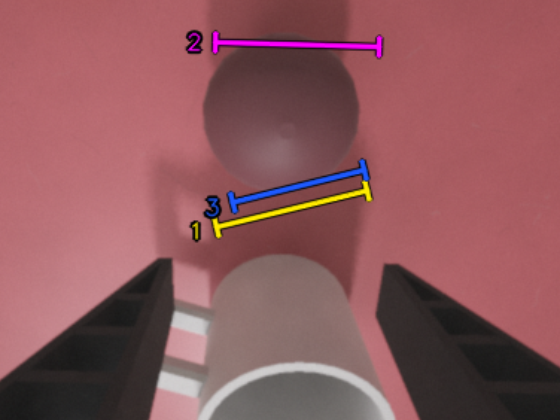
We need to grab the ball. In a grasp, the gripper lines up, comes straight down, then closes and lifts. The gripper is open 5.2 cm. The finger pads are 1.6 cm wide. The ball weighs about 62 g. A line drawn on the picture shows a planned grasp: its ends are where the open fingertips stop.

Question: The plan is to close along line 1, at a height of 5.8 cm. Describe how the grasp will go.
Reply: The fingers miss it, and close on air.
